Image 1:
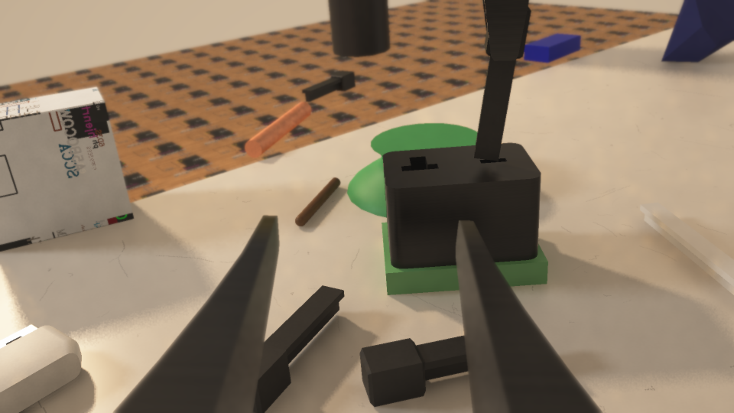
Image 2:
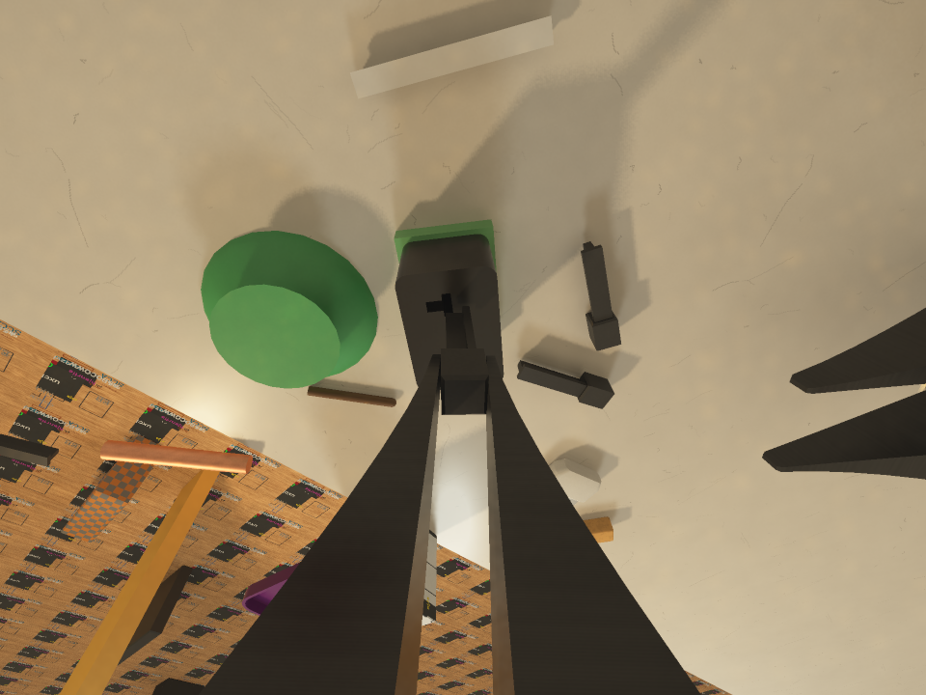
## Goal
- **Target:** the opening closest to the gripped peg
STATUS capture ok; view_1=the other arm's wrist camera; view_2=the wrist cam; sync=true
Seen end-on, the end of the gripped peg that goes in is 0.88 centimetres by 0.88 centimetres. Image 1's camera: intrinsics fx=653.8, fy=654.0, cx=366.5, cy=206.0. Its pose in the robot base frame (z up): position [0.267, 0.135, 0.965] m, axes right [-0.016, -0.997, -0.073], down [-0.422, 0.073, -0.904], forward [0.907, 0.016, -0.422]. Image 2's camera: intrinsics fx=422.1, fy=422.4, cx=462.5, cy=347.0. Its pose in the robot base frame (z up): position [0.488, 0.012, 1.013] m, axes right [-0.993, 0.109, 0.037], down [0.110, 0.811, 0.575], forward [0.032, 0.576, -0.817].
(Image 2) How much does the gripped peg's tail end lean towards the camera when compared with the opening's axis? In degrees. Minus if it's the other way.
+9

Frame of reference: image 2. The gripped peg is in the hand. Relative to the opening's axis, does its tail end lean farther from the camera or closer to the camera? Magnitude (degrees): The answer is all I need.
closer, 9°

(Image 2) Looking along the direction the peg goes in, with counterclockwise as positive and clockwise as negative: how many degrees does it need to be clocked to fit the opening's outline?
7°

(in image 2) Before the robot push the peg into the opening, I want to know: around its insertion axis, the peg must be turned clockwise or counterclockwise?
Counterclockwise

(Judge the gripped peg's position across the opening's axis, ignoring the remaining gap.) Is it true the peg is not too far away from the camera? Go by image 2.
No

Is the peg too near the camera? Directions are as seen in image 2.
No

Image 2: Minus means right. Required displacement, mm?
6.7 mm

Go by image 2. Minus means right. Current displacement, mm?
-6.7 mm

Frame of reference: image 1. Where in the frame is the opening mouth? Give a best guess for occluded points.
(491, 157)

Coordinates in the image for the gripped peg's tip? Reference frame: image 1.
(485, 155)

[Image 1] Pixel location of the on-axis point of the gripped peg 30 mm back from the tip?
(498, 75)

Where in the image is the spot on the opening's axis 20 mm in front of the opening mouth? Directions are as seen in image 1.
(492, 107)

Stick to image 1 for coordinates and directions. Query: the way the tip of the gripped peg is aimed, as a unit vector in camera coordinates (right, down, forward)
[-0.08, 0.89, 0.44]

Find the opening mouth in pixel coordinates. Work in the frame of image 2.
(439, 306)

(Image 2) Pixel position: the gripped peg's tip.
(457, 317)

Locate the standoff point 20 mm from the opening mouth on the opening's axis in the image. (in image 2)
(438, 335)

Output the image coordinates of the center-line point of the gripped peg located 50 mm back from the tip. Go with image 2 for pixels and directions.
(463, 388)

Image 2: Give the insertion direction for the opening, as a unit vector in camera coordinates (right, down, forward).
[-0.04, -0.58, 0.82]

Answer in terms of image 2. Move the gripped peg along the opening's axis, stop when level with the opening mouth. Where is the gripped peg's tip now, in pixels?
(457, 312)

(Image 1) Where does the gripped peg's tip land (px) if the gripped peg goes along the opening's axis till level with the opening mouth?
(485, 164)

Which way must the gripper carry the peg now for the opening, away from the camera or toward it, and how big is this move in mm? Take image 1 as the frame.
Away from the camera, 6.9 mm.

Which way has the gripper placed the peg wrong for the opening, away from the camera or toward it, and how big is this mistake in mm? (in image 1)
Toward the camera, 6.9 mm.

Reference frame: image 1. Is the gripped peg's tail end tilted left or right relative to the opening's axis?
right

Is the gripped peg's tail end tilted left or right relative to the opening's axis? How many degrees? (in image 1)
right, 9°
